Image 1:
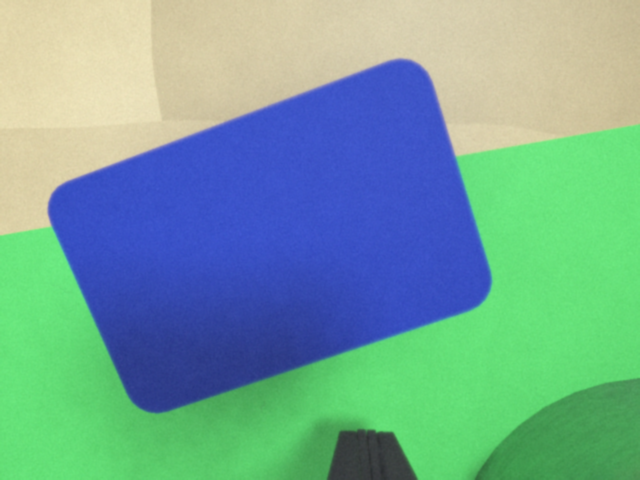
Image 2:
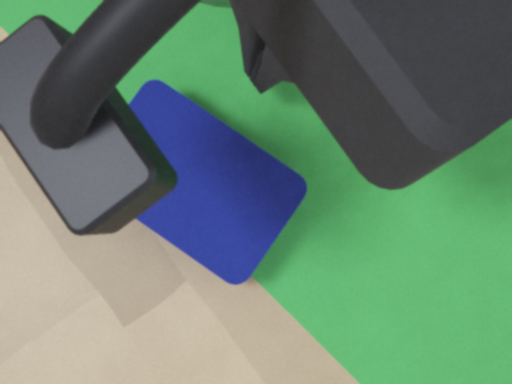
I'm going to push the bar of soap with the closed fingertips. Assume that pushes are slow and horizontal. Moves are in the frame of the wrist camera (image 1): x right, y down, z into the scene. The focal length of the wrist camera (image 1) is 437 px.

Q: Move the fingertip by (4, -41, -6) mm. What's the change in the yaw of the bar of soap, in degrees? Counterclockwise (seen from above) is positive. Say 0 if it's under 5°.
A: 21
